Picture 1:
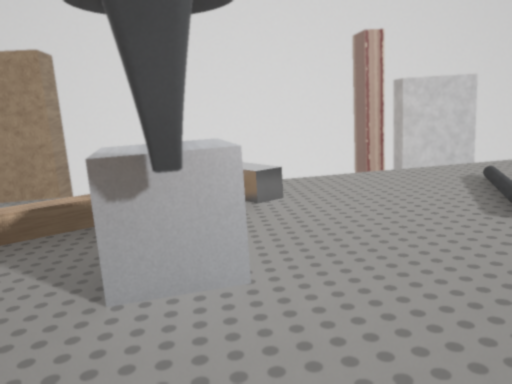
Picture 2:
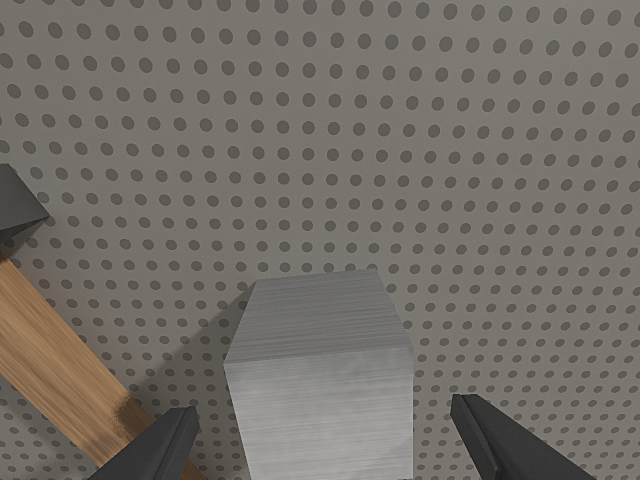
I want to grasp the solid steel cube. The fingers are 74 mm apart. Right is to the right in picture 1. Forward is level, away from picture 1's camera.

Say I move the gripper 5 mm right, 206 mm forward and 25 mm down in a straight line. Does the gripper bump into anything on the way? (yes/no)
yes
